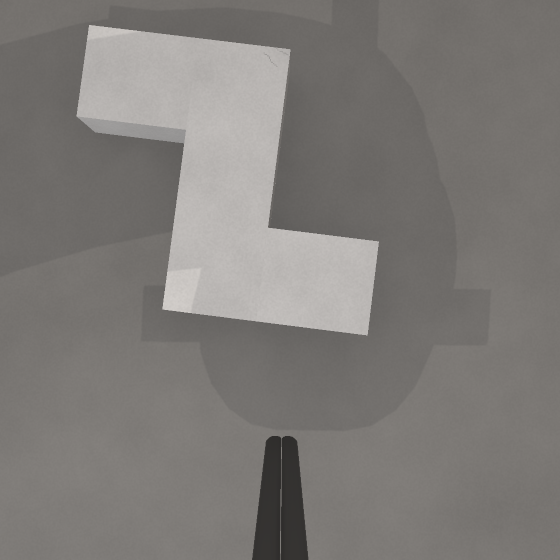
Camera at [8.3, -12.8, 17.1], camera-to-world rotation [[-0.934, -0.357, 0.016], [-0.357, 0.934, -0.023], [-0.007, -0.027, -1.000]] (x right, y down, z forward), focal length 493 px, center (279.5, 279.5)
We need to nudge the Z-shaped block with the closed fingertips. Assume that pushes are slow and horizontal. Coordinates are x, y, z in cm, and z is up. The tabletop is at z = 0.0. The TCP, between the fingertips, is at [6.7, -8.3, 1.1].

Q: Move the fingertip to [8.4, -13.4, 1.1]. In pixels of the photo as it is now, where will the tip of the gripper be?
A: [287, 273]

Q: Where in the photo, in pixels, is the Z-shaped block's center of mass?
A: [229, 184]

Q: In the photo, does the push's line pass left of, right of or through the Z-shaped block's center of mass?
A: Right of it

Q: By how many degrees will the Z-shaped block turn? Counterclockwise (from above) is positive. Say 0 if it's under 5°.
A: 7

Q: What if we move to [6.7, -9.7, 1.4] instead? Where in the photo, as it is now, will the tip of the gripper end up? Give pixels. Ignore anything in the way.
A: [297, 401]

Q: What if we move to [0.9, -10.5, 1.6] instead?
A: [480, 447]

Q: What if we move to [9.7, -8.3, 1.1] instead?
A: [195, 407]

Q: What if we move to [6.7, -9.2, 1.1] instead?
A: [291, 414]

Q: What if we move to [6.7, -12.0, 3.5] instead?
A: [328, 341]
